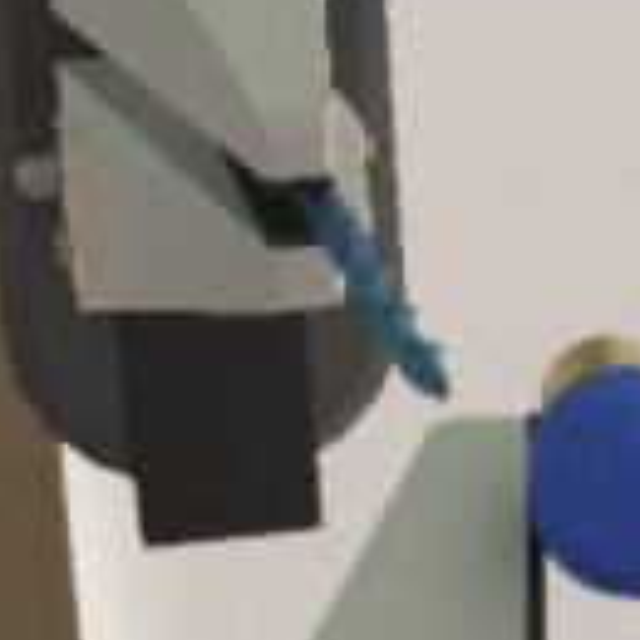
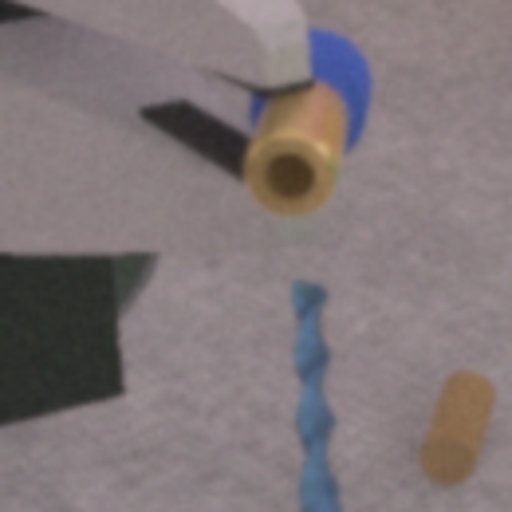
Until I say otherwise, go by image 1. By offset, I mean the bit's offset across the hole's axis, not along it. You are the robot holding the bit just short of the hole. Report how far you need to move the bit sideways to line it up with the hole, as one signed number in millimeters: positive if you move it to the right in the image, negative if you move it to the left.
+10.6 mm
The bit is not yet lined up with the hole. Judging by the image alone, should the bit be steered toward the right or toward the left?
Toward the right
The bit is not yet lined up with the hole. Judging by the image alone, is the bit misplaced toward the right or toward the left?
Toward the left
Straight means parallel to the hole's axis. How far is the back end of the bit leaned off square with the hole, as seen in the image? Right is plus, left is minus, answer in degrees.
-11.9°
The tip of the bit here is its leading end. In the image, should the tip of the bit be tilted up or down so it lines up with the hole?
up
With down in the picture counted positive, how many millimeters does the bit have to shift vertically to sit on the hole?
1.2 mm
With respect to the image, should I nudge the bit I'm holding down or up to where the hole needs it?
down
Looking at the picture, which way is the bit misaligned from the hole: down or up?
Up
